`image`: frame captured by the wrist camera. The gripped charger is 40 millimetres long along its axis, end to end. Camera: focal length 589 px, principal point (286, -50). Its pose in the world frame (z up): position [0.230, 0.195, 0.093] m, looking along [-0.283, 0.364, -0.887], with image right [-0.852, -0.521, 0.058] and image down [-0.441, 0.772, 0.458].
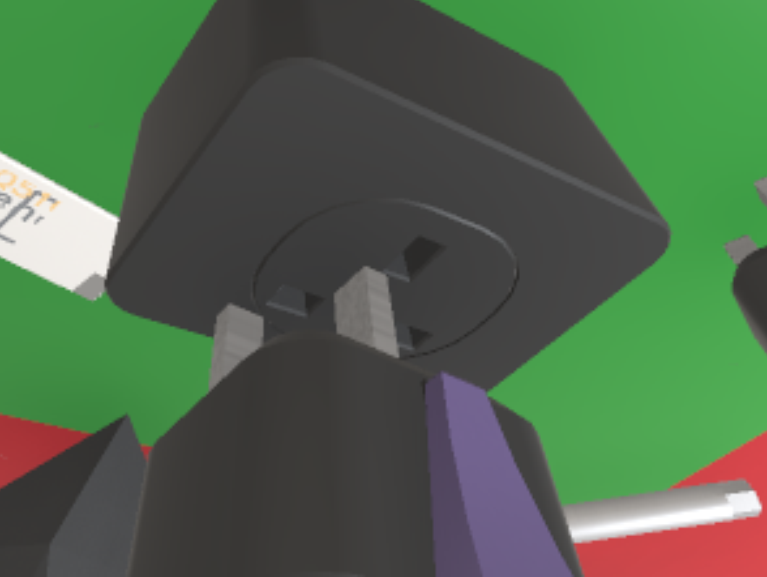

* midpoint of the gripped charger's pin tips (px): (331, 307)
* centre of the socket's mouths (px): (386, 287)
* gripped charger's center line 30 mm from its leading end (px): (347, 571)
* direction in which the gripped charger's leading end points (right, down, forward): [0.01, -0.44, 0.90]
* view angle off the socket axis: 58°
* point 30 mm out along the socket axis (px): (440, 543)
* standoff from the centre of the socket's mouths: 1 mm
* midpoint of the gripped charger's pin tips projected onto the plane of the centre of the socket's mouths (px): (330, 299)
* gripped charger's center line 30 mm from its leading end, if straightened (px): (364, 573)
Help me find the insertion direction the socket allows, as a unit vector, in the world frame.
[0.00, 0.00, -1.00]
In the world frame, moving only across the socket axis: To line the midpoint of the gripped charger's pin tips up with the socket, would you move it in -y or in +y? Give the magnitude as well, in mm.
-y, 7 mm
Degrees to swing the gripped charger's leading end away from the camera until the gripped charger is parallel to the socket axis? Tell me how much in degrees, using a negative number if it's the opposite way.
-2
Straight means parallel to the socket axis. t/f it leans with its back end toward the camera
true
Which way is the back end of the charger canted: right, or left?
It's canted left.
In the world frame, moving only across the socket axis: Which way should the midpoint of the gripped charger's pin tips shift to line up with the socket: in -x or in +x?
-x
